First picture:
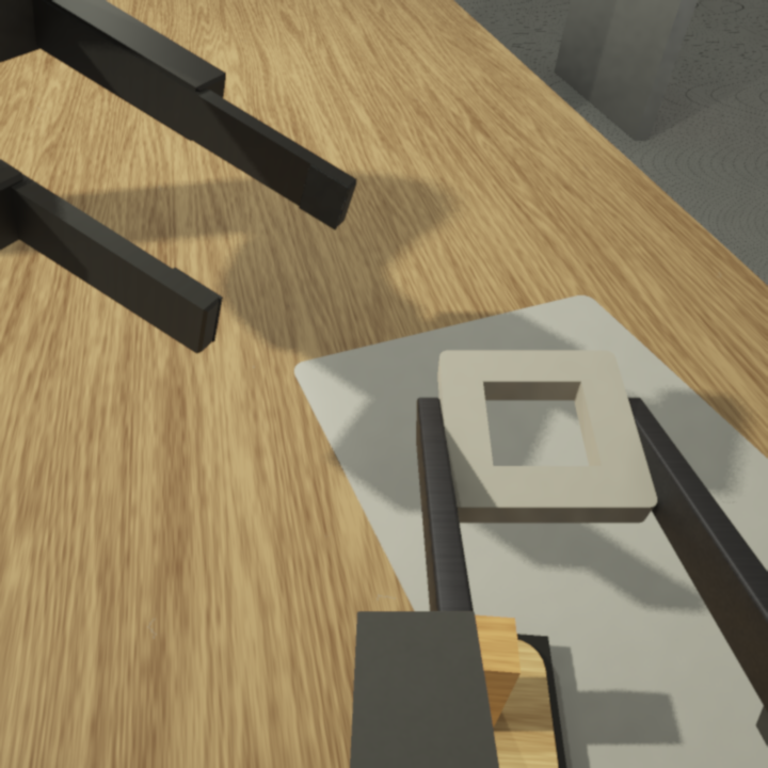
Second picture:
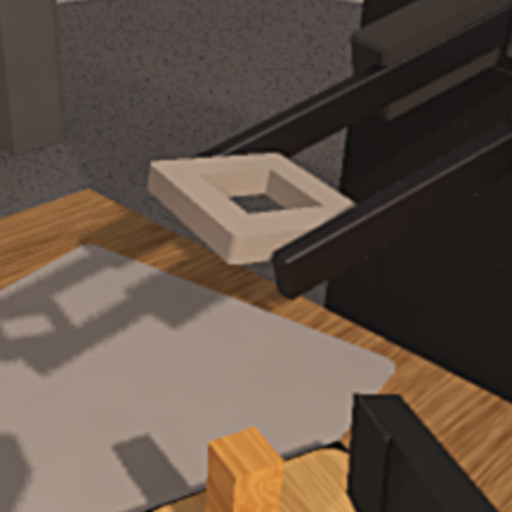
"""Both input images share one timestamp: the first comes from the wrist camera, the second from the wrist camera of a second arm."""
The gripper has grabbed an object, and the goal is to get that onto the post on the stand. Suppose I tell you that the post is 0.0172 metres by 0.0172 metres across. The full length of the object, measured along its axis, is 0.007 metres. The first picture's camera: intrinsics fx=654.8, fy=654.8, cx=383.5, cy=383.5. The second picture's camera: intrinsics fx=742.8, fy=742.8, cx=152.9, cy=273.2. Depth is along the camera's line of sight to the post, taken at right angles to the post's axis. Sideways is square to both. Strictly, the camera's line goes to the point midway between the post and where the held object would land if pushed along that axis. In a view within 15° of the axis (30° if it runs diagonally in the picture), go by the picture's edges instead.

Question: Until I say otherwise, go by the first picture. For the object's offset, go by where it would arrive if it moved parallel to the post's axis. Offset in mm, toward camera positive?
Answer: -4 mm
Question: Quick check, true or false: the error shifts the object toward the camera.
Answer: False
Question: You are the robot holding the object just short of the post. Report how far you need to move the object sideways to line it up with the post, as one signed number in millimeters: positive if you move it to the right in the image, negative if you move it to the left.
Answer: +7 mm
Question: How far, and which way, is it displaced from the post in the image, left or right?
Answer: 7 mm left
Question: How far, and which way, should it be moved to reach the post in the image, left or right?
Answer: 7 mm right
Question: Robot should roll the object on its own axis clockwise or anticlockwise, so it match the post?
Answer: clockwise
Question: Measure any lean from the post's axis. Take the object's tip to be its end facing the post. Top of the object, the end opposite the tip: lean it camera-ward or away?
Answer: Away
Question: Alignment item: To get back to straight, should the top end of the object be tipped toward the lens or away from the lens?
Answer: The top end should be tipped 9° away from the lens.
